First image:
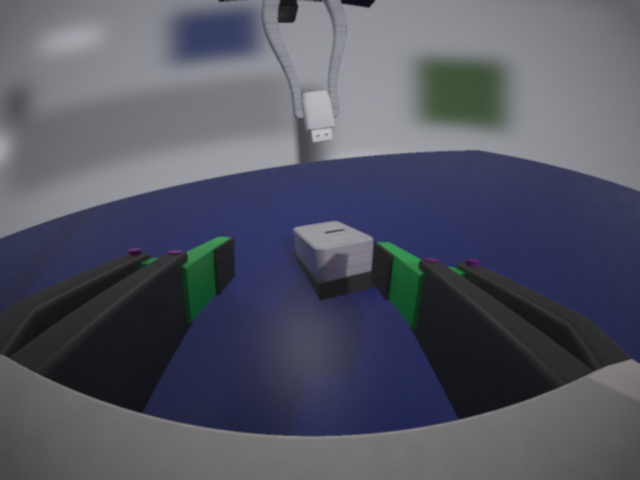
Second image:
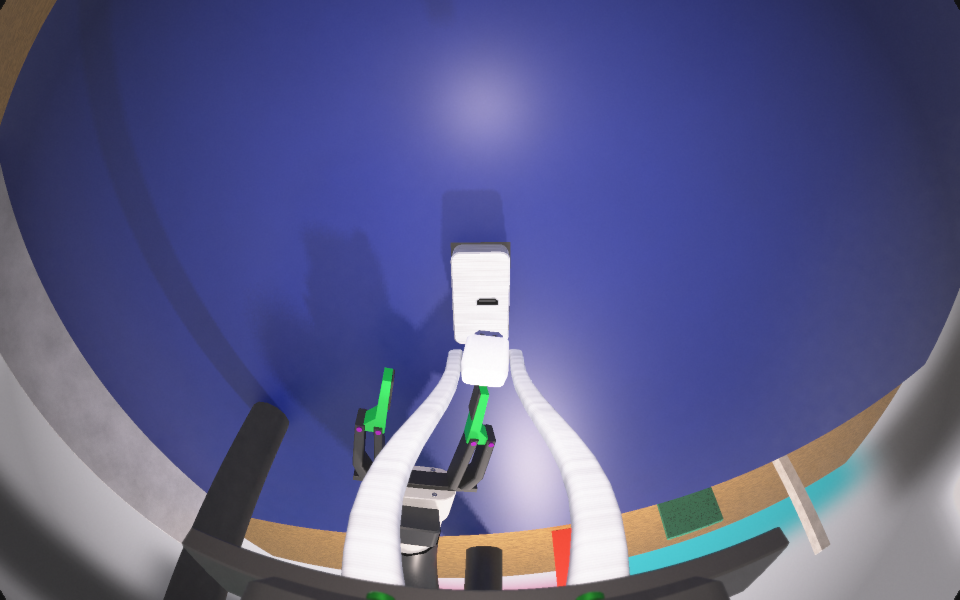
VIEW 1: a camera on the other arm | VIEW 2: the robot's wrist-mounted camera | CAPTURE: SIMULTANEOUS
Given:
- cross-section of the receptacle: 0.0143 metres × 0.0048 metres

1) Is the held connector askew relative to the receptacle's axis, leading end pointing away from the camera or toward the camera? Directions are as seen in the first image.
Away
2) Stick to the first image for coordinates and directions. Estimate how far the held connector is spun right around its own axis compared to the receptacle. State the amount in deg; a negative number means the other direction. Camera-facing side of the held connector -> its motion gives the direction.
-5
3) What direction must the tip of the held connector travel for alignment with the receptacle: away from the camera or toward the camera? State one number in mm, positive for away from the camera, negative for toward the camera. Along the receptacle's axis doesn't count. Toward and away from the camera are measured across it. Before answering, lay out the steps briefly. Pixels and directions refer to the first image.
The first image: leading end at (322, 141), receptacle at (334, 231)
The second image: leading end at (488, 334), receptacle at (487, 301)
Let g be the gap along the axis, d the offset away from the first image's camera, and s the offset to the right in the first image
s ≈ -2.8 mm
In the first image it looks 63.8 mm out along the axis: 0.97 g + 0.24 d = 63.8
In the second image it looks 16.6 mm out along the axis: 0.4 g - 0.86 d + 0.31 s = 16.6
Solving: g = 63.5 mm, d = 9.2 mm
So: -9.2
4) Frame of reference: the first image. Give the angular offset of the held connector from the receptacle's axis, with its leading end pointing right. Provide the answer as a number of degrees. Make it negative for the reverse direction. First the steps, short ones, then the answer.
Leading end at (322, 141)
30 mm back along its center line: (315, 100)
If it were straight, that would be at (318, 100)
The difference has a component of 2.8 px left
At about 1.42 px/mm, that's 2.8 / 1.42 = 2.0 mm
Its tail end leans asin(2.0 / 30) = 4° that way, so its leading end points right
So: 4
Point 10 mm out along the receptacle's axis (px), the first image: (333, 217)
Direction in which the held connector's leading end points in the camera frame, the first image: [0.16, 0.94, 0.29]
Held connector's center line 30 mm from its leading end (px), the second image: (484, 369)
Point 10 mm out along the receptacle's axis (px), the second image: (487, 307)
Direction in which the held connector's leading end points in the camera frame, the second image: [0.08, -0.40, 0.91]
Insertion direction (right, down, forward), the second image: [0.01, -0.39, 0.92]
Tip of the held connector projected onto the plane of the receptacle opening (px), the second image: (487, 288)
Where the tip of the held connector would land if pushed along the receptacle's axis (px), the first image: (330, 228)
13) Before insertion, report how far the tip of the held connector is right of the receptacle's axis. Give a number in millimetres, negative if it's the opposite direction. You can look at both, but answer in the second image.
0.4
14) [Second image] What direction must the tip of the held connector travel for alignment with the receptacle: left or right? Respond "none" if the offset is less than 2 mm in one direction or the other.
none
